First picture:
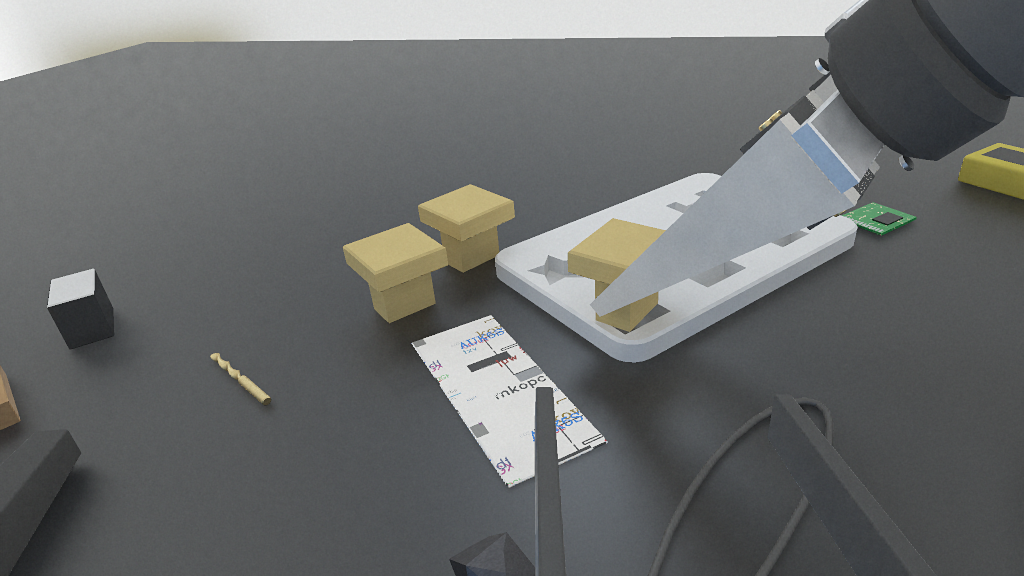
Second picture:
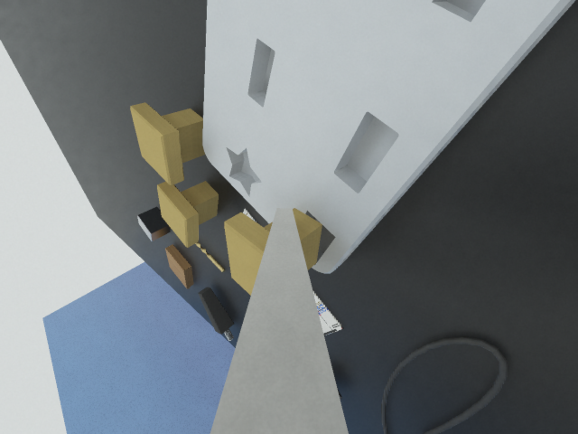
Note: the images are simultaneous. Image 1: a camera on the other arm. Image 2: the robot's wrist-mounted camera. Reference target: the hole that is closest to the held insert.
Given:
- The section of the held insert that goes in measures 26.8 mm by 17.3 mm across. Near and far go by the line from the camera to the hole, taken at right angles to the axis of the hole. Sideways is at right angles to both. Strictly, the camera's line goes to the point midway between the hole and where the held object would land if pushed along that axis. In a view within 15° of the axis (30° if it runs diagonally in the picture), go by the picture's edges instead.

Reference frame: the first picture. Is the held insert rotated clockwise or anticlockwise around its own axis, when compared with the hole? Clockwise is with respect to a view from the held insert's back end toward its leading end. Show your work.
Across its leading end, its midline runs from [610, 306] to [644, 317]
Matched to the hole, that would run from [614, 303] to [640, 319]
So it's rolled about 18° anticlockwise
Answer: anticlockwise

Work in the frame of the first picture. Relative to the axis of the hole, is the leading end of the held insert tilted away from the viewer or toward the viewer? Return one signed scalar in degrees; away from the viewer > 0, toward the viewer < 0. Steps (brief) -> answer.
If it were straight, the held insert would be seen about 56° from end-on
It's seen about 56° from end-on
Its back end leans 56 - 56 = 0°
Answer: 0

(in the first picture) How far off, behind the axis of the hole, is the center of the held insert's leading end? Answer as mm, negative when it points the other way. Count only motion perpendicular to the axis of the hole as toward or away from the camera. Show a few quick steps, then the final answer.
The first picture: leading end at [627, 311], hole at [634, 314]
The second picture: leading end at [305, 236], hole at [311, 239]
Let g be the gap along the axis, d the offset away from the first picture's camera, and s the offset to the right in the first picture
s ≈ -3.1 mm
In the first picture it looks 1.0 mm out along the axis: 0.83 g + 0.56 d = 1.0
In the second picture it looks -2.9 mm across the axis (down is positive): -0.86 d + 0.52 s = -2.9
Solving: g = 0.2 mm, d = 1.5 mm
Answer: 1.5
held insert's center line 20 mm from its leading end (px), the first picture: [627, 273]
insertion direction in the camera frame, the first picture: [0.08, 0.85, 0.52]
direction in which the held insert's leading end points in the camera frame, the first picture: [0.08, 0.85, 0.52]
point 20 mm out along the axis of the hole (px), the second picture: [283, 260]
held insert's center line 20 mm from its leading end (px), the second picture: [278, 256]
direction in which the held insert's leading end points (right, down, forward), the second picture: [0.71, -0.44, 0.55]
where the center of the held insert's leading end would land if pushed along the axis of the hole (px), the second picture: [306, 235]
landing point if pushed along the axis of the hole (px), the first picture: [627, 311]

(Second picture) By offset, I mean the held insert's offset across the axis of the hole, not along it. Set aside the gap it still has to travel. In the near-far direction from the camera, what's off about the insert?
It's too far from the camera.

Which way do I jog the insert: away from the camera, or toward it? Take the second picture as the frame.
toward

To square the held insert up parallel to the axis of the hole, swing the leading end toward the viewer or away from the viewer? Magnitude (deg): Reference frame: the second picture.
0°
